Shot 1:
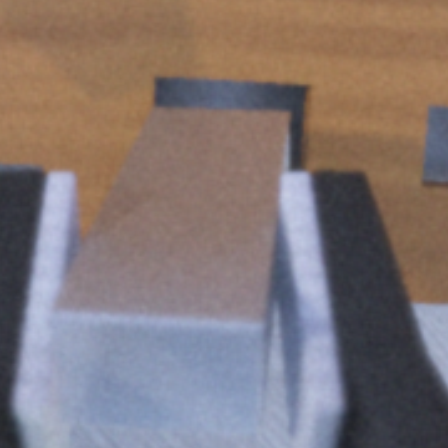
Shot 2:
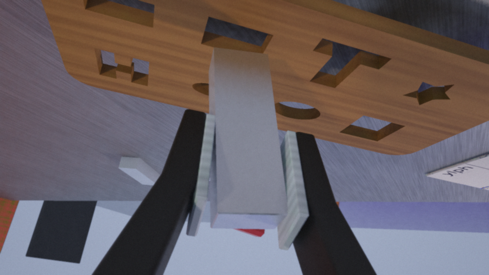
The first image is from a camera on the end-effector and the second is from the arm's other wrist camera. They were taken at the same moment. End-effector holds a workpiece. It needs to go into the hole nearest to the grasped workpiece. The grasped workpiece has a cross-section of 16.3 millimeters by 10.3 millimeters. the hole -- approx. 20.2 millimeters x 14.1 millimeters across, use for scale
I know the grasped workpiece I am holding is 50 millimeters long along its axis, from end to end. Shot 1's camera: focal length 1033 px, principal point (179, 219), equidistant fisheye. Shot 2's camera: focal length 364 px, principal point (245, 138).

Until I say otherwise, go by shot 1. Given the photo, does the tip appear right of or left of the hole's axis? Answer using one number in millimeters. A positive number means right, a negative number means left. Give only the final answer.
-1.6

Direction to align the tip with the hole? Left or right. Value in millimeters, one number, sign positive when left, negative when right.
-1.6

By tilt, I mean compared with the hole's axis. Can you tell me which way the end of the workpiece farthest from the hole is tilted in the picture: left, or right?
Left

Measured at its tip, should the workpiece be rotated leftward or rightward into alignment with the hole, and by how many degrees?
Leftward, 8°

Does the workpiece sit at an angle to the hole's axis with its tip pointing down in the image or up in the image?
Up

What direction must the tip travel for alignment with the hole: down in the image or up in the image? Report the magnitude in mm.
0.6 mm up

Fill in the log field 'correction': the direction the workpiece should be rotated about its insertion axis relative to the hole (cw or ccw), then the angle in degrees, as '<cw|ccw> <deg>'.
cw 3
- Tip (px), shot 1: (220, 149)
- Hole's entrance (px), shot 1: (230, 135)
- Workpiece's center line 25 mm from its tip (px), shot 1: (195, 237)
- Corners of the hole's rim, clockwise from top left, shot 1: (154, 76), (312, 84), (304, 193), (149, 185)
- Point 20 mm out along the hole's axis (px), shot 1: (240, 159)
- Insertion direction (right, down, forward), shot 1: [0.00, -0.21, 0.98]
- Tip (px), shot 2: (237, 62)
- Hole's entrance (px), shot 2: (235, 39)
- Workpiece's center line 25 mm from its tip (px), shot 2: (242, 130)
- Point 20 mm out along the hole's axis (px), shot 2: (226, 95)
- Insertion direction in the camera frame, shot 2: [0.12, -0.92, 0.37]
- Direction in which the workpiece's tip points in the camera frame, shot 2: [-0.06, -0.85, 0.53]
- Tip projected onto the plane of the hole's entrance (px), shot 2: (241, 39)
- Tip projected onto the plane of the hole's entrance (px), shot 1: (218, 139)

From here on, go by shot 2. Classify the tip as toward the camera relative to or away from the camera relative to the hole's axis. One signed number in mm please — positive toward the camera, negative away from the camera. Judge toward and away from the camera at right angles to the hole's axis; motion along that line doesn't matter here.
0.4
